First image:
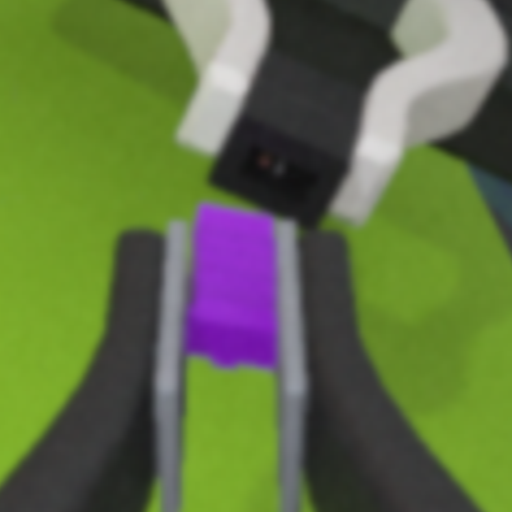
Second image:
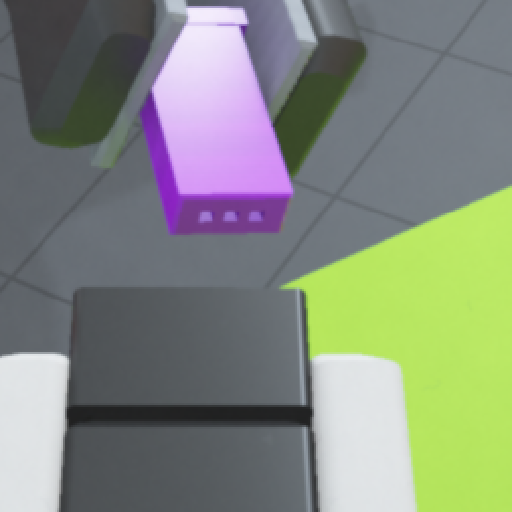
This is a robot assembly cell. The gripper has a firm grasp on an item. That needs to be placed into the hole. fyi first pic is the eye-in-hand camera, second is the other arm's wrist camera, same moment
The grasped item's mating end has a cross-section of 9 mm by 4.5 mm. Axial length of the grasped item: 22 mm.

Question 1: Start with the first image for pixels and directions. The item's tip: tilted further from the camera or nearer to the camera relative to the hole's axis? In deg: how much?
2° nearer
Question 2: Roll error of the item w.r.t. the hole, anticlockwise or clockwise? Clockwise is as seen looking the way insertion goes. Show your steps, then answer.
Across its tip, its midline runs from (195, 216) to (268, 231)
Matched to the hole, that would run from (197, 211) to (266, 236)
So it's rolled about 10° anticlockwise
Final answer: Anticlockwise
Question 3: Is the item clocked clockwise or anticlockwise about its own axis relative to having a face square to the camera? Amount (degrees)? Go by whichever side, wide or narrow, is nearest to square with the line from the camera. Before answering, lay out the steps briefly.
Across its tip, its midline runs from (195, 216) to (268, 231)
Square to the camera, that would run from (194, 223) to (269, 224)
So it's rolled about 13° clockwise
Final answer: 13° clockwise
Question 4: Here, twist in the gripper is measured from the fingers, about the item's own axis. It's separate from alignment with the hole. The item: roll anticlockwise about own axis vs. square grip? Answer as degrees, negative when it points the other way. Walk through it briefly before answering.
Across its tip, its midline runs from (195, 216) to (268, 231)
Square in the fingers, that would run from (194, 223) to (269, 224)
So it's rolled about 13° clockwise
Final answer: -13
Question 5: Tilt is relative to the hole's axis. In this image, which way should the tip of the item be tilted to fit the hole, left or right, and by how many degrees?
Right, 11 degrees
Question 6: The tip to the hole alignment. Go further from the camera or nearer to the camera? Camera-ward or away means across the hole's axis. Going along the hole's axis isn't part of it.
Nearer
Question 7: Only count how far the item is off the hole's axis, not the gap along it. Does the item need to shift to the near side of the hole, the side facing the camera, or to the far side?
near
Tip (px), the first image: (232, 224)
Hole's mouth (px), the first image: (277, 174)
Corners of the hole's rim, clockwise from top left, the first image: (252, 143), (319, 175), (303, 204), (236, 173)
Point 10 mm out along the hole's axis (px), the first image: (265, 211)
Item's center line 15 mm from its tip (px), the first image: (231, 300)
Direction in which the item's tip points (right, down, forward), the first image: [0.02, -0.52, 0.85]
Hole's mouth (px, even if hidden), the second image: (190, 341)
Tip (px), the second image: (231, 216)
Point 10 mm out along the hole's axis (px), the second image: (190, 236)
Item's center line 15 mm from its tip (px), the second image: (195, 87)
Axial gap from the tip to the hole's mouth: 13.5 mm
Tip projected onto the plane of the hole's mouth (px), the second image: (234, 354)
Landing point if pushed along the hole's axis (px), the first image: (250, 173)
